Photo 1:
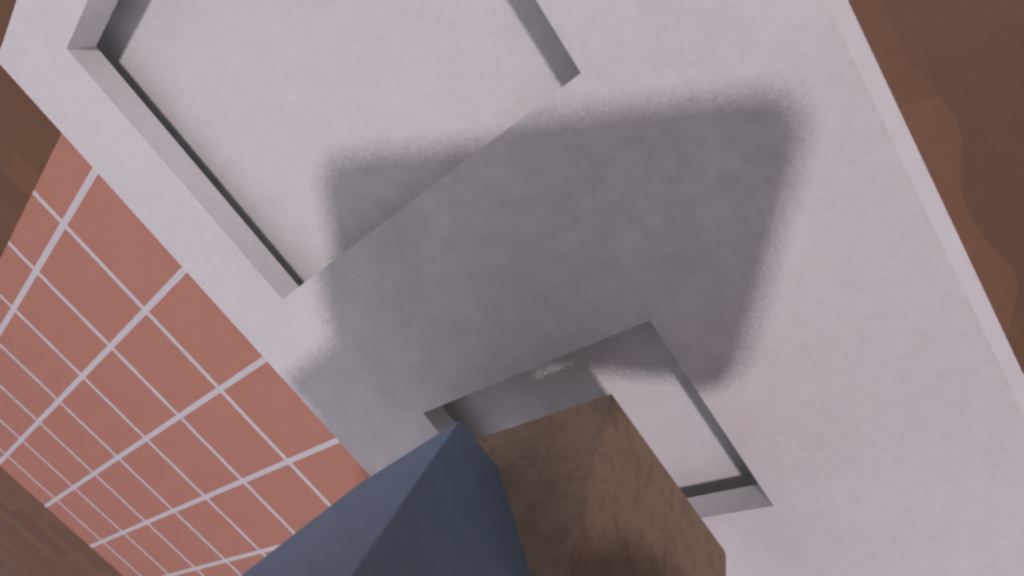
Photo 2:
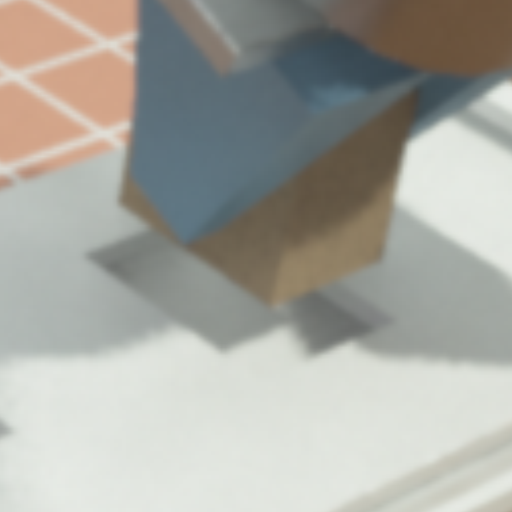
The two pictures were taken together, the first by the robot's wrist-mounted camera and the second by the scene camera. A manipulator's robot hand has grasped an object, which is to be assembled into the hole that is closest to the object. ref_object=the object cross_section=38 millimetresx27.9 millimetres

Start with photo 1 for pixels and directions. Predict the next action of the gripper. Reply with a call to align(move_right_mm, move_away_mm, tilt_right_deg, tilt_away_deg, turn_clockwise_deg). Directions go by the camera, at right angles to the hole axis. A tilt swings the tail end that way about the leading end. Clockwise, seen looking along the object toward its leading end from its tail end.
align(2.2, 0.1, 0, 0, 0)
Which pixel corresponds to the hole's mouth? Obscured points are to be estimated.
[580, 454]
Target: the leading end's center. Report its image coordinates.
[550, 502]
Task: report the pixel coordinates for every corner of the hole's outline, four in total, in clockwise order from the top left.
[422, 413], [650, 320], [773, 506], [533, 546]
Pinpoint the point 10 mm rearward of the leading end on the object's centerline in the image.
[529, 566]
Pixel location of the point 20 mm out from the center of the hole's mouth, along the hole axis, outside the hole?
[546, 570]
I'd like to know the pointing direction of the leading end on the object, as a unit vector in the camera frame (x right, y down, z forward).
[0.33, -0.47, 0.82]
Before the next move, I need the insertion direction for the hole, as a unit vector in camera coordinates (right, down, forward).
[0.33, -0.47, 0.82]
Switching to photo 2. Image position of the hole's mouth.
[237, 287]
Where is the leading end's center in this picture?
[247, 232]
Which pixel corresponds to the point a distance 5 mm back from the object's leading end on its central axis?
[252, 209]
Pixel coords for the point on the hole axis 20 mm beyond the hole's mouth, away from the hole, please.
[256, 193]
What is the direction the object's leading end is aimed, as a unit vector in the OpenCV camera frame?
[-0.05, 0.86, 0.51]
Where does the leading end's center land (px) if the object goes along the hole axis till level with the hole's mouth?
[238, 280]
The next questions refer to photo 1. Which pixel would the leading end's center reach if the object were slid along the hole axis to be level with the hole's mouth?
[567, 449]
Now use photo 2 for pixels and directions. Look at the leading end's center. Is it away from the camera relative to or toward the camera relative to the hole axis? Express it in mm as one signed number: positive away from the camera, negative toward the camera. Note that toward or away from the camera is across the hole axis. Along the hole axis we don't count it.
2
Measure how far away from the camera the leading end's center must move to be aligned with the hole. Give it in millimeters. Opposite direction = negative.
-2
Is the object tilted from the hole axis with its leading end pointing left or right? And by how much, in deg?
0 degrees
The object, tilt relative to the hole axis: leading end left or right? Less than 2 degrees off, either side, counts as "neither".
neither
